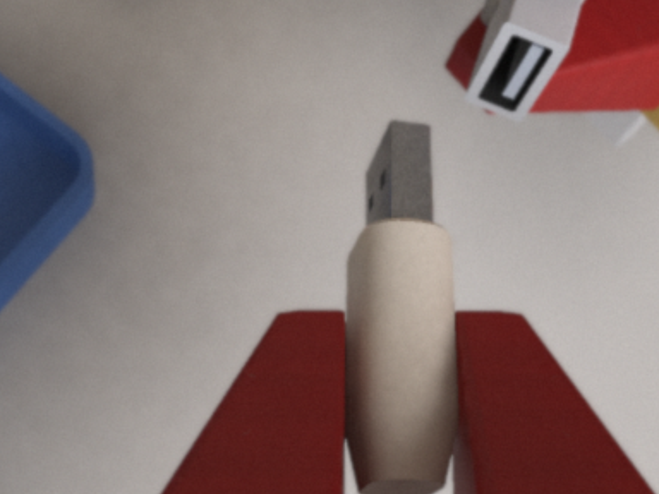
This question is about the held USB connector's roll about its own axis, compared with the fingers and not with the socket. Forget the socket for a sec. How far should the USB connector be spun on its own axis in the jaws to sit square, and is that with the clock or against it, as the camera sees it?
13 degrees against the clock

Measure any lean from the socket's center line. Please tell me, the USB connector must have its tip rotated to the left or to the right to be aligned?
To the right.

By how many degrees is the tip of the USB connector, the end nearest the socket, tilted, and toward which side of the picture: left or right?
18° to the left

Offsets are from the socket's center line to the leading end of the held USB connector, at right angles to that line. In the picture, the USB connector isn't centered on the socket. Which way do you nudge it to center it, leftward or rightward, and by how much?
Rightward, 9.8 mm

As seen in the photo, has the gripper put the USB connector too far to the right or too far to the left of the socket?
It has put it too far to the left.

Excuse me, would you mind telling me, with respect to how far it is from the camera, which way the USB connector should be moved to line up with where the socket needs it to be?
Nearer the camera

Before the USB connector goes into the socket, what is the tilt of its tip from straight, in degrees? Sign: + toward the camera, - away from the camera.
+2°

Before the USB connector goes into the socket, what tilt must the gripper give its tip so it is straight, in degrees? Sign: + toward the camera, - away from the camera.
-2°
